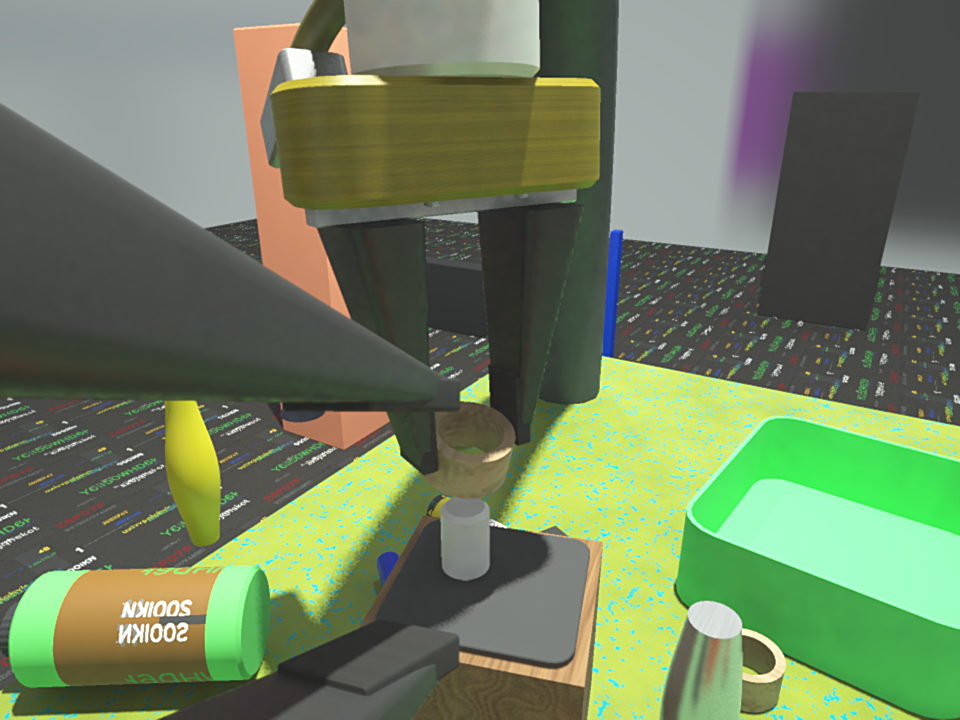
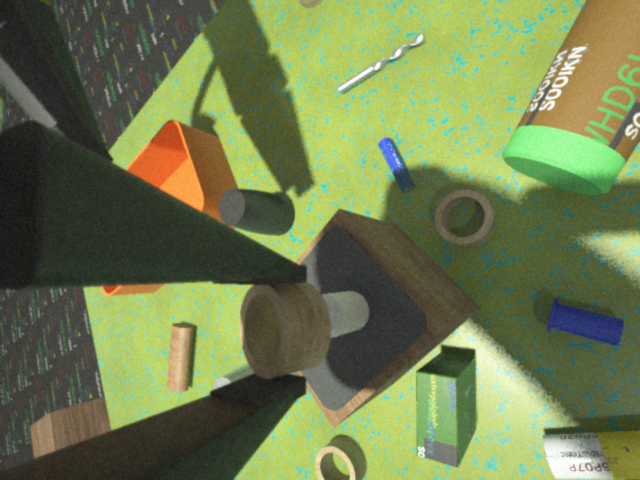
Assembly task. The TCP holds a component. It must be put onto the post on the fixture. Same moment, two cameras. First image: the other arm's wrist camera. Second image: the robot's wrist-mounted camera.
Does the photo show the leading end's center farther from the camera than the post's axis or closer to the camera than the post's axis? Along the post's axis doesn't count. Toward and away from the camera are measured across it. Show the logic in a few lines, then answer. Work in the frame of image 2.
Image 2: leading end at (302, 323), post at (321, 317)
Image 1: leading end at (463, 466), post at (465, 505)
Let g be the gap along the axis, d the offset away from image 2's camera, and s the offset downward in image 2
s ≈ 1.2 mm
In image 2 it looks 7.8 mm out along the axis: 0.55 g + 0.83 d - 0.01 s = 7.8
In image 1 it looks 15.4 mm out along the axis: 0.83 g - 0.4 d + 0.39 s = 15.4
Solving: g = 17.1 mm, d = -1.9 mm
=> closer
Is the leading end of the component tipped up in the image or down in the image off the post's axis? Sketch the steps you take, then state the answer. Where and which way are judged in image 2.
Leading end at (302, 323)
10 mm back along its center line: (282, 326)
If it were straight, that would be at (287, 327)
The difference has a component of 1.5 px up in the image
At about 2.66 px/mm, that's 1.5 / 2.66 = 0.6 mm
Its back end leans asin(0.6 / 10) = 3° that way, so its leading end points down in the image
=> down
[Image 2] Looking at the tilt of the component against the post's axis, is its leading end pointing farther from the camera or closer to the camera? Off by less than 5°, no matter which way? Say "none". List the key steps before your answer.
If it were straight, the component would be seen about 37° from end-on
It's seen about 53° from end-on
Its back end leans 53 - 37 = 16° farther from the camera, so its leading end points closer to the camera
=> closer
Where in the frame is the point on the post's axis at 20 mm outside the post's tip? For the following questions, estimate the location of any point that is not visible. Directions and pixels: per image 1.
(464, 462)
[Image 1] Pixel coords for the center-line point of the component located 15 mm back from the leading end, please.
(468, 438)
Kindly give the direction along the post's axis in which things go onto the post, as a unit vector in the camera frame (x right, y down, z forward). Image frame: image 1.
[0.00, 0.93, 0.38]
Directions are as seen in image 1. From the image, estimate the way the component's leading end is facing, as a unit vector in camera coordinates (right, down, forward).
[-0.16, 0.80, 0.58]
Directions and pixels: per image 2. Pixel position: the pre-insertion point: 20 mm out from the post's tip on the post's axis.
(294, 322)
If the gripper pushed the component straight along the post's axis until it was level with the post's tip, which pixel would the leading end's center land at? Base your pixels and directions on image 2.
(325, 319)
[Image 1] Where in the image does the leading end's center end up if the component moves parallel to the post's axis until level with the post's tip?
(463, 502)
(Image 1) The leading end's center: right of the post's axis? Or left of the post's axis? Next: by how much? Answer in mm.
left, 0.5 mm
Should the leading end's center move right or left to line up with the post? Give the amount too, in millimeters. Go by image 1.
right, 0.5 mm
